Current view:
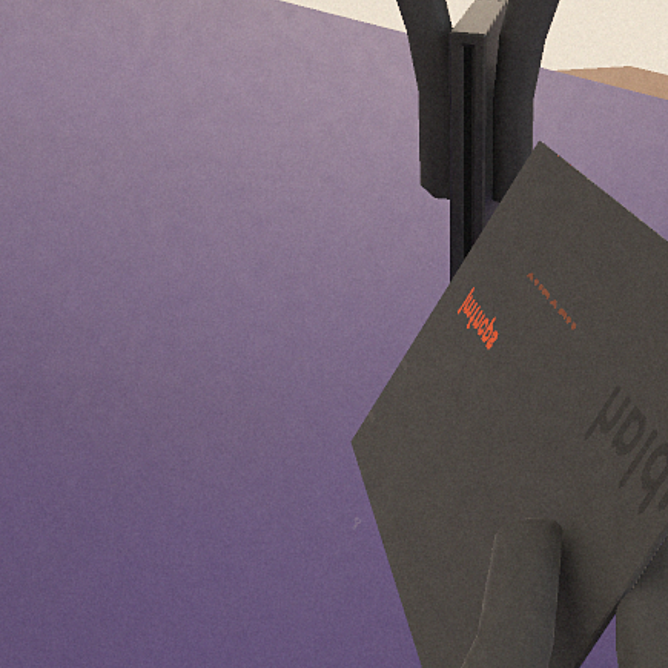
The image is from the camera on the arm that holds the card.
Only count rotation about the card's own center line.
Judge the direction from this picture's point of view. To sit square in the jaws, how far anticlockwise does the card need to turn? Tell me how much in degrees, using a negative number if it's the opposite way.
31.2
